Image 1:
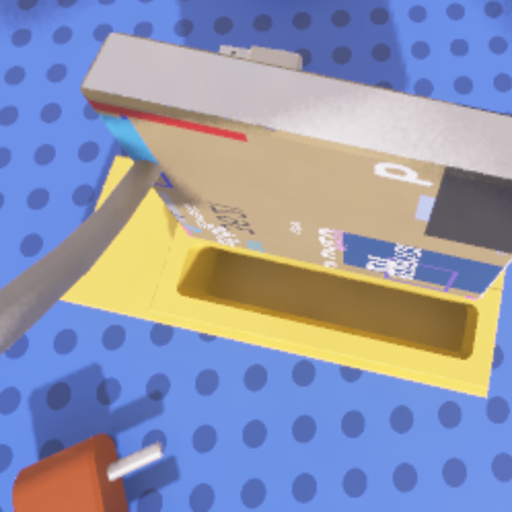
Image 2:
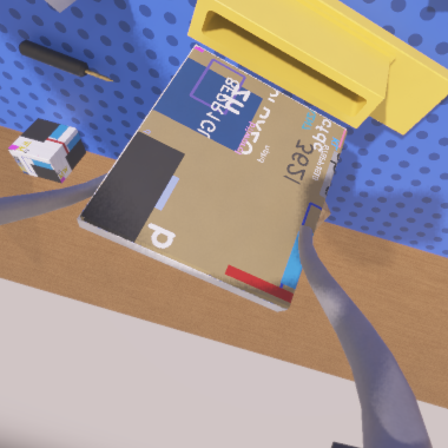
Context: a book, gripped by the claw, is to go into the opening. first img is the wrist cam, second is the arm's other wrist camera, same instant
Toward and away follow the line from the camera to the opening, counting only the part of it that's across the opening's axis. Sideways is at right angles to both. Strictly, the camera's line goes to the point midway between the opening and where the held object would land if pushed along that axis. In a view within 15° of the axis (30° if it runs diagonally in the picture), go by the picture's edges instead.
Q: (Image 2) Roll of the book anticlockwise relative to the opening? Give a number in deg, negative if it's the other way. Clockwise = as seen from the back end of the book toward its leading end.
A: +0.2

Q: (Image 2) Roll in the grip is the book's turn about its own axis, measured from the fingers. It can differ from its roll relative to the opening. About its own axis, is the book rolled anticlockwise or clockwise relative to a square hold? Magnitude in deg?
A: Clockwise, 13.5°

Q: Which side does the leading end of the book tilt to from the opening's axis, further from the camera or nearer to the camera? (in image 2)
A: Nearer

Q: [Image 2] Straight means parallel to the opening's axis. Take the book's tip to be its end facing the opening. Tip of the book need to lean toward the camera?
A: No

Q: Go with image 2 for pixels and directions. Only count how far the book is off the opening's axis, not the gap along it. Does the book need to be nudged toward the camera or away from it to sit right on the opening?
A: Toward it

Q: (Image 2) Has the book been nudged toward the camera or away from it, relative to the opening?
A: Away from it

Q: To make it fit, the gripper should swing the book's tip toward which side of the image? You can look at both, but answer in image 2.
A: Left

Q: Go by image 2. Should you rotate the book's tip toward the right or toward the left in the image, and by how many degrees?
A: Toward the left, 2.0°
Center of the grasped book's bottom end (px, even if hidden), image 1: (337, 245)
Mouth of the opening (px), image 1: (327, 300)
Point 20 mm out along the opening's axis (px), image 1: (320, 300)
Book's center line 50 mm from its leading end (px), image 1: (333, 186)
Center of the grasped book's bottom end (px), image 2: (272, 95)
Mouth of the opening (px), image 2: (286, 67)
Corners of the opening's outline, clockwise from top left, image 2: (208, 8), (368, 100), (353, 118), (200, 32)
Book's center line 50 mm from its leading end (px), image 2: (230, 179)
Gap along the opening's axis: 6.2 mm
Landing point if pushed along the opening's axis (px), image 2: (275, 87)
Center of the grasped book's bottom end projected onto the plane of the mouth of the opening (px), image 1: (339, 246)
